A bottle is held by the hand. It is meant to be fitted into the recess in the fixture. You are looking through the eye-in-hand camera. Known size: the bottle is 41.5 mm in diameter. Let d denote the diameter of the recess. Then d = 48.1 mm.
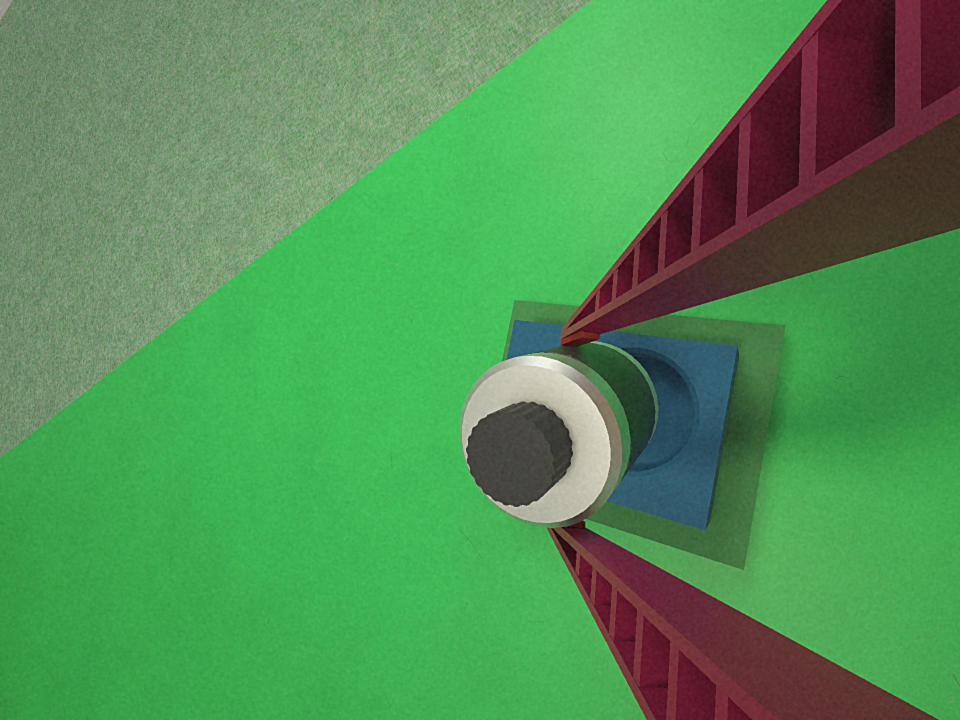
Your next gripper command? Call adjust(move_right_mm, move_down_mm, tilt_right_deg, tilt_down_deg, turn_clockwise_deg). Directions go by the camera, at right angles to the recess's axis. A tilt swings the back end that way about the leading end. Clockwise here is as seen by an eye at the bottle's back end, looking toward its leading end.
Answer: adjust(1.9, -0.7, 1, -15, 0)

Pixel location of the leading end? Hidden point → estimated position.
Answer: (592, 404)

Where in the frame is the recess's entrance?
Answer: (629, 410)

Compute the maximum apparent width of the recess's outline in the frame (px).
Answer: 122

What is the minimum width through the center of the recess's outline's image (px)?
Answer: 119

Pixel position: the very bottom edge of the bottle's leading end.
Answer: (598, 460)

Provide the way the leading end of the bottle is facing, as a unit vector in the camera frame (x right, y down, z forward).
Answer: [0.49, -0.11, 0.87]

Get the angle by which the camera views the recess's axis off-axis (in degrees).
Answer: 13

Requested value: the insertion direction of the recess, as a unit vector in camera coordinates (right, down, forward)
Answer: [0.49, 0.15, 0.86]

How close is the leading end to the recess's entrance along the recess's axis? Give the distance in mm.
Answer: Unclear when looking along the axis: about 32 to 53 mm. A look from the side would help.

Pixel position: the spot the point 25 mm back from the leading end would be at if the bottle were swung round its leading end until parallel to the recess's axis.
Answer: (566, 398)

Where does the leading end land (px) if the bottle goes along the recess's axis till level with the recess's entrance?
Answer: (624, 412)
